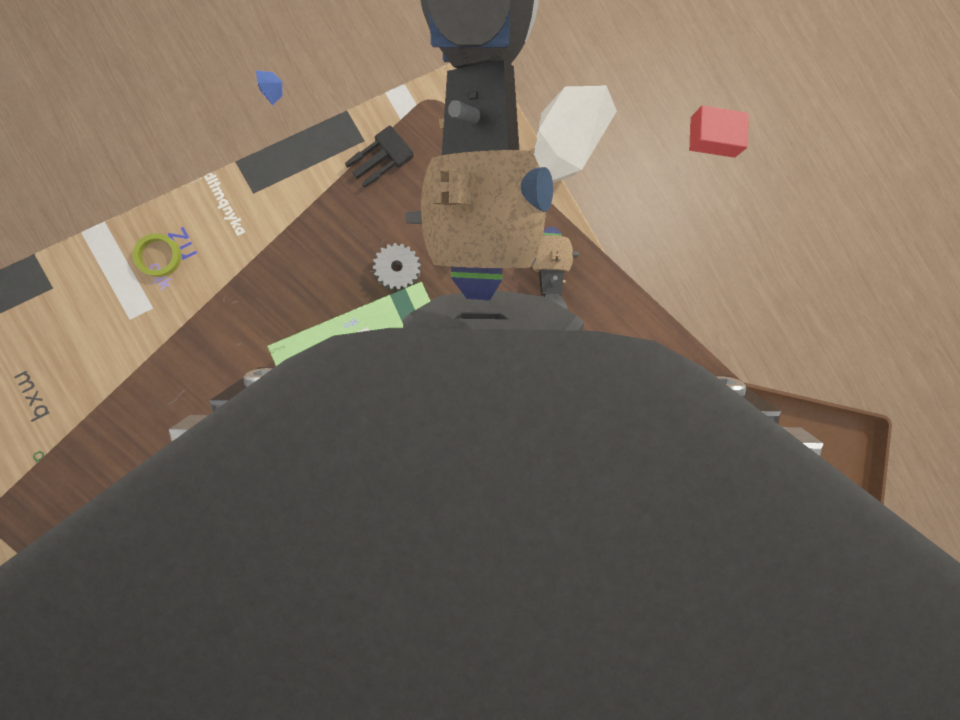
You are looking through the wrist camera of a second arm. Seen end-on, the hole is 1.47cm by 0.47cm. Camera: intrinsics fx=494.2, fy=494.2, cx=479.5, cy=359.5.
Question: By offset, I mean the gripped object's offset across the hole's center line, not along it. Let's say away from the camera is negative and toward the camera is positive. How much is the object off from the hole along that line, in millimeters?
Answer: +8.7 mm
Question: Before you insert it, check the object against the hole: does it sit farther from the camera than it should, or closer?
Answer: Closer
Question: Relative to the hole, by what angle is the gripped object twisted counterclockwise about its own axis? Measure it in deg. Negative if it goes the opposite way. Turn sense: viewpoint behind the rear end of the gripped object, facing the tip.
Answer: -29
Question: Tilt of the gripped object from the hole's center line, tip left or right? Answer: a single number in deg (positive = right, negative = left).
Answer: 0
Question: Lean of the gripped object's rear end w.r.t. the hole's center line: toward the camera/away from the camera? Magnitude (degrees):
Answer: 10 deg away
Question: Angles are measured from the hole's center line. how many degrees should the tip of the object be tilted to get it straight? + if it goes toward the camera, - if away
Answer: -10°
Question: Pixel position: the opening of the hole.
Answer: (480, 315)
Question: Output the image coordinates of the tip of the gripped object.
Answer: (480, 299)
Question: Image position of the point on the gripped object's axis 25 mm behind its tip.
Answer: (480, 191)
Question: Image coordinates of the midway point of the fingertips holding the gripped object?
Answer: (472, 55)
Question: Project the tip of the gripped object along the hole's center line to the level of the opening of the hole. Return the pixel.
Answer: (480, 327)
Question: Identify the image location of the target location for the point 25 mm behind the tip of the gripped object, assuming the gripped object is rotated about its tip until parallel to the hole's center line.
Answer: (480, 191)
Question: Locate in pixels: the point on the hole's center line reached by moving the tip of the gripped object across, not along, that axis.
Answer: (480, 288)
